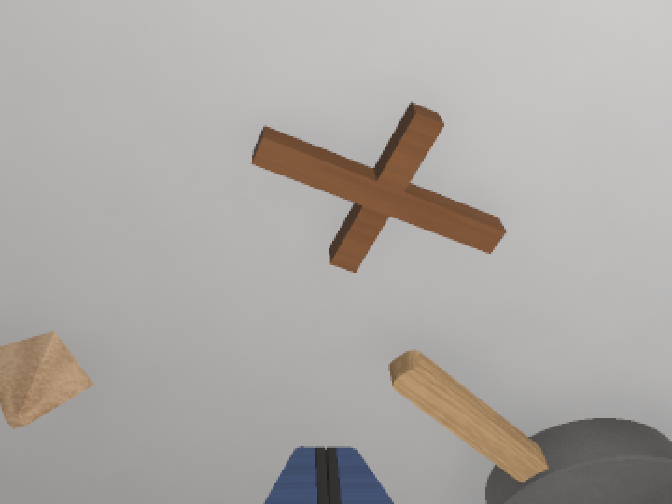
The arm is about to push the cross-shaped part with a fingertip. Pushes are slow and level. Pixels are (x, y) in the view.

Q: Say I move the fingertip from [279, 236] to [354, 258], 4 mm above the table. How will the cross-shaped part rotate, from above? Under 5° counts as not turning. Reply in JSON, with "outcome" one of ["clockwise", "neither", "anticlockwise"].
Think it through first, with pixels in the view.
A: In the view, it goes mostly right.
The center of mass is at [381, 192].
The push's line passes below the center of mass.
Pushing right, below the center of mass, turns it counterclockwise.
Answer: {"outcome": "anticlockwise"}
